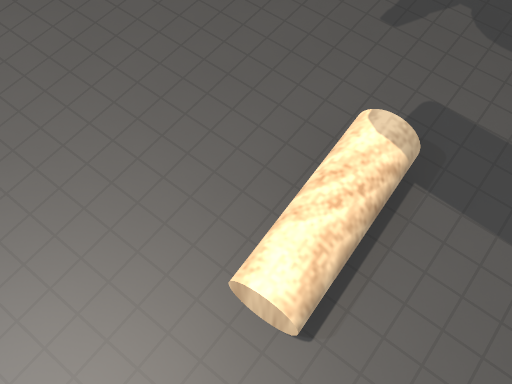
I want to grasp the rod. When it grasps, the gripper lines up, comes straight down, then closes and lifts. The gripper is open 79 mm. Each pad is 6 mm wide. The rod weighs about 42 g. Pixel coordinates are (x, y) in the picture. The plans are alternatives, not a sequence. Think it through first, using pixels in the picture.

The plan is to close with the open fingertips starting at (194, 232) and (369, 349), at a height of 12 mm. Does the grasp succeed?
Way in: clear.
The fingers overlap it by 19 mm from their tips.
Width at the pads: 30 mm
Once gripped, the pads press on it head-on.
Weight: about 42 g
Center of mass: (330, 214), 36 mm horizontally from the middle of where it's gripped
The pads can hold that.
Answer: Yes.

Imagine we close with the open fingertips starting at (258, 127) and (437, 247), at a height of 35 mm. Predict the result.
Way in: clear.
Between the pads: nothing. They close 4 mm short of it.
Answer: The fingers miss it, and close on air.

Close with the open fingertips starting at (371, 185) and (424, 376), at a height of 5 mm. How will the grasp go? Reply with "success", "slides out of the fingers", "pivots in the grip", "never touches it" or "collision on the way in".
Way in: a finger hits the rod at (380, 135).
Answer: collision on the way in
